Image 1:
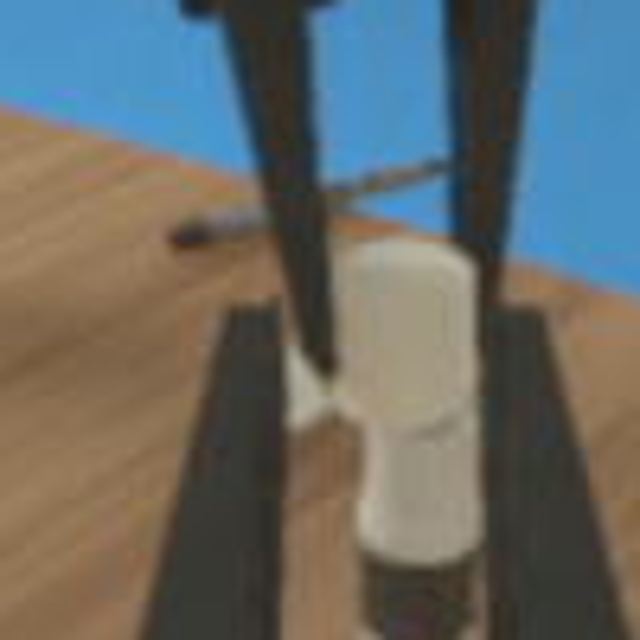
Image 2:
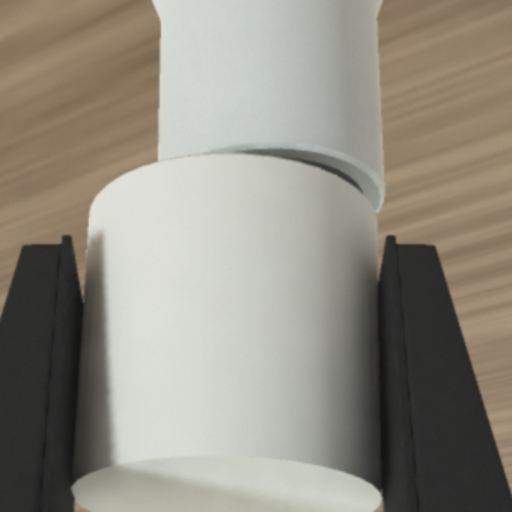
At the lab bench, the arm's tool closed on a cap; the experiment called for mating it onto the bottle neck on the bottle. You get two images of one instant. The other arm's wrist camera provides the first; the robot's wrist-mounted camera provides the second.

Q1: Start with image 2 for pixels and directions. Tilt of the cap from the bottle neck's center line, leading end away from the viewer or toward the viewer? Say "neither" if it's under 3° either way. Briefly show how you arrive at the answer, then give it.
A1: Leading end at (232, 223)
20 mm back along its center line: (227, 431)
If it were straight, that would be at (233, 431)
The difference has a component of 0.1 px away from the viewer
At about 3.51 px/mm, that's 0.1 / 3.51 = 0.0 mm
Its tail end leans asin(0.0 / 20) = 0° that way
Answer: neither

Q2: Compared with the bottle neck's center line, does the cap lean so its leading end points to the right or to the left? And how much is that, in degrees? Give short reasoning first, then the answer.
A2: Leading end at (232, 223)
20 mm back along its center line: (227, 431)
If it were straight, that would be at (233, 431)
The difference has a component of 5.3 px to the left
At about 11.6 px/mm, that's 5.3 / 11.6 = 0.5 mm
Its tail end leans asin(0.5 / 20) = 1° that way, so its leading end points to the right
Answer: 1° right
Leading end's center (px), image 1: (402, 394)
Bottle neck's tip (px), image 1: (421, 404)
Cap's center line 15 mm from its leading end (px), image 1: (401, 325)
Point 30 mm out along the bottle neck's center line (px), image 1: (423, 262)
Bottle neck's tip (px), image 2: (270, 203)
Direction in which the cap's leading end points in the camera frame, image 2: [0.02, -0.94, 0.34]
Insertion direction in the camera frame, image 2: [0.00, -0.94, 0.34]
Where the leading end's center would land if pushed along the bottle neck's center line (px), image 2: (232, 199)
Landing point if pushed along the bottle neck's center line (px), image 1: (402, 404)

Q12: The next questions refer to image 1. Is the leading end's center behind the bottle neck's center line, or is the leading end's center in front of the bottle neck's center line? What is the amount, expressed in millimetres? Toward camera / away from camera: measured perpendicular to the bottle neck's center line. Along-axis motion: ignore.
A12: 0.4 mm in front
